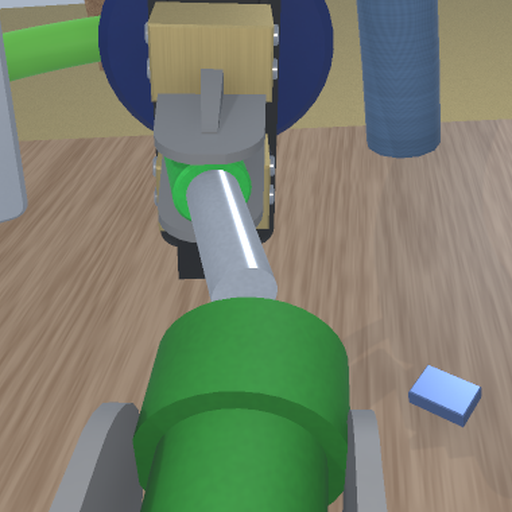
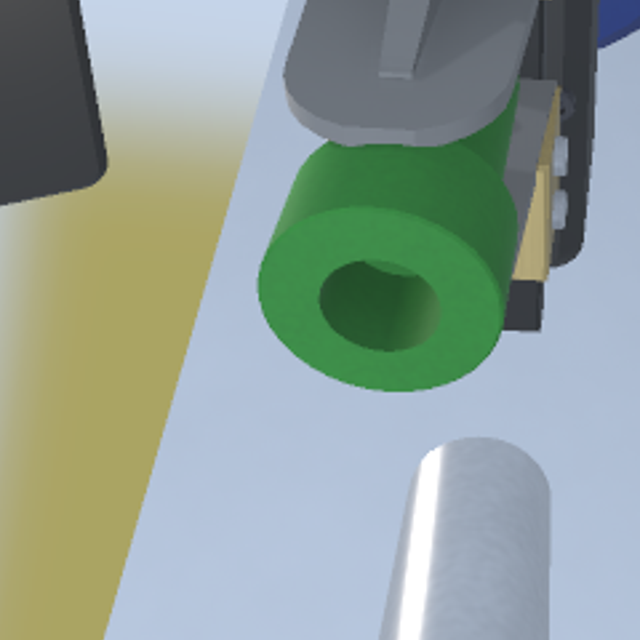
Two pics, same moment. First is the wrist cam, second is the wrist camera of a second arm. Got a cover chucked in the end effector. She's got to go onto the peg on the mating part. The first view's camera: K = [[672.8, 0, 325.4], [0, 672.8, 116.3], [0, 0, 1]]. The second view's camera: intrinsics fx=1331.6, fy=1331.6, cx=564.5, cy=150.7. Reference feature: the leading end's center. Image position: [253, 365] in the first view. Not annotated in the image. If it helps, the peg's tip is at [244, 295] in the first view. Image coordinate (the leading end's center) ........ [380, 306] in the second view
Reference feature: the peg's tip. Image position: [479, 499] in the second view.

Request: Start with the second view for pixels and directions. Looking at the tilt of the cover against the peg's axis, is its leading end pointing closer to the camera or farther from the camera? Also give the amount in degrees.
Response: 18.2° farther
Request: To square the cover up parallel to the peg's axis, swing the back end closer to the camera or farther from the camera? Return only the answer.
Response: Farther
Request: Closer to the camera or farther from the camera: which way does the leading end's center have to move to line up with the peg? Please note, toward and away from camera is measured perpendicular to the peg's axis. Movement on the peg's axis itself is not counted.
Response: Farther
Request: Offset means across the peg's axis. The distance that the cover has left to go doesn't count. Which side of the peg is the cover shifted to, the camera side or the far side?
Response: The camera side, 2 mm.
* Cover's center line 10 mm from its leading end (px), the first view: [243, 448]
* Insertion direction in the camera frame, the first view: [-0.30, -0.42, 0.86]
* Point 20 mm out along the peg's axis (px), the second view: [494, 364]
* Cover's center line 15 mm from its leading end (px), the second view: [410, 198]
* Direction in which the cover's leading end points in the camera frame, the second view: [-0.08, 0.59, -0.81]
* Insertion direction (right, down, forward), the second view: [0.00, 0.31, -0.95]
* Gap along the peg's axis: 23 mm
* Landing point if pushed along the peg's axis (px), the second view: [335, 451]
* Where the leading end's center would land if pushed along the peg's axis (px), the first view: [218, 244]
